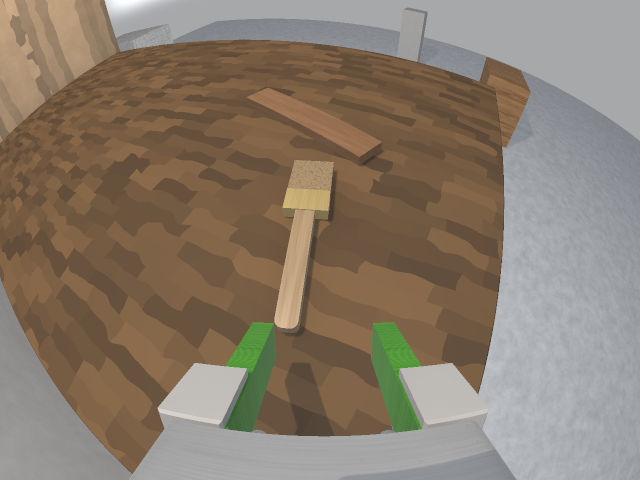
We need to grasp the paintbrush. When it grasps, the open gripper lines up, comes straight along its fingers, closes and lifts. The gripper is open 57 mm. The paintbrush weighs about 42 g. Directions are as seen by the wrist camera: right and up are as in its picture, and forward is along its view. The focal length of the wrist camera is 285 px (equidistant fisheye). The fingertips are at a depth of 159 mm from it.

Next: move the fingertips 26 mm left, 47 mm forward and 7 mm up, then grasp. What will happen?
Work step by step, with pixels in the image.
Open fingertips: (250, 309) and (326, 310)
Their height above the table: 12 mm
Way in: clear.
The fingers overlap it by 9 mm from their tips.
Width at the pads: 18 mm
Once gripped, the pads press on it about 5° from head-on.
Weight: about 42 g
Center of mass: (305, 216)
The pads can hold that.
Answer: It's held firmly, and lifts cleanly.

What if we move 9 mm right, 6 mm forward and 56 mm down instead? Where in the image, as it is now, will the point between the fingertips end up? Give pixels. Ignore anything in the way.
(336, 413)

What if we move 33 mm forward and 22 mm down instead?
(322, 354)

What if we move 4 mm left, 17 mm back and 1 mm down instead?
(317, 353)
